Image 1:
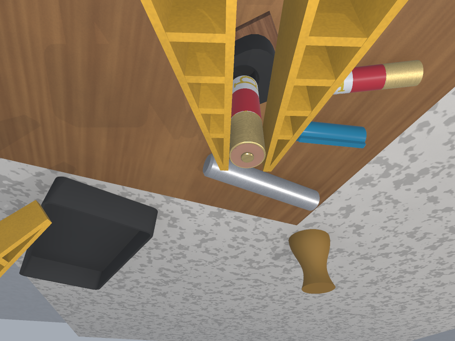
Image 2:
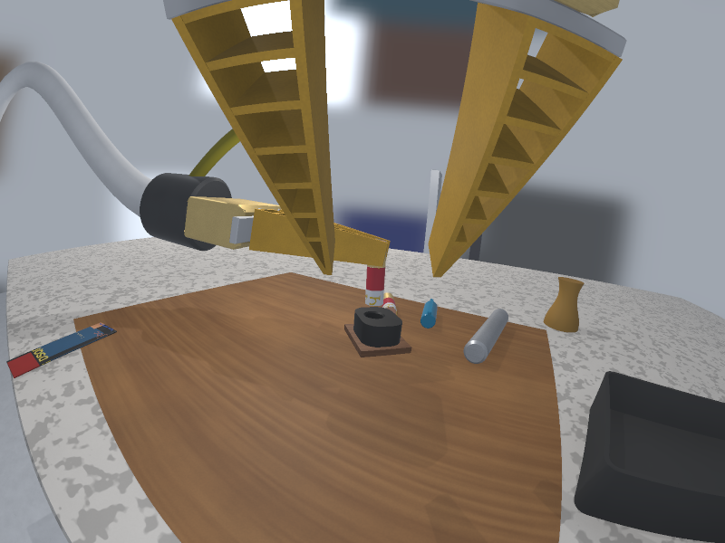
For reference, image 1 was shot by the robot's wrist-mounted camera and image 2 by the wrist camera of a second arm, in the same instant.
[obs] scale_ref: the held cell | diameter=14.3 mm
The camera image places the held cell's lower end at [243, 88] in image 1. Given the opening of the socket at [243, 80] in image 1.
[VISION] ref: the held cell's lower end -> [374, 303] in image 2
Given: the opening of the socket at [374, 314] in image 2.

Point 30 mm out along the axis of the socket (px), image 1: [244, 115]
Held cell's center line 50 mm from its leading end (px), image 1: [247, 156]
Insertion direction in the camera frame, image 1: [0.01, -0.75, 0.66]
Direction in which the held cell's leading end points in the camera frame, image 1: [0.01, -0.73, 0.69]
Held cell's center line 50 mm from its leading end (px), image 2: [377, 240]
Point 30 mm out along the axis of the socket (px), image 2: [377, 278]
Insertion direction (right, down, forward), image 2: [-0.08, 0.97, 0.22]
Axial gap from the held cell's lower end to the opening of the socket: 0.0094 m
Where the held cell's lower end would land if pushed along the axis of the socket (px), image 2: [373, 314]
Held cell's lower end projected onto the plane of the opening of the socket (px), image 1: [243, 78]
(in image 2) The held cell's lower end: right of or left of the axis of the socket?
Left
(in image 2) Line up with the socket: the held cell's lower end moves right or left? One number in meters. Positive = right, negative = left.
0.0011
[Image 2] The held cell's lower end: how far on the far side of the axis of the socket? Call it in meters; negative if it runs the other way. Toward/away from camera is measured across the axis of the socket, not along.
0.0001
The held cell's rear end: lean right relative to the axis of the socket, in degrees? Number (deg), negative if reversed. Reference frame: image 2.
-2
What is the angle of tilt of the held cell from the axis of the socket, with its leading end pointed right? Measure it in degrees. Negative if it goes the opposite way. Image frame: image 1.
0
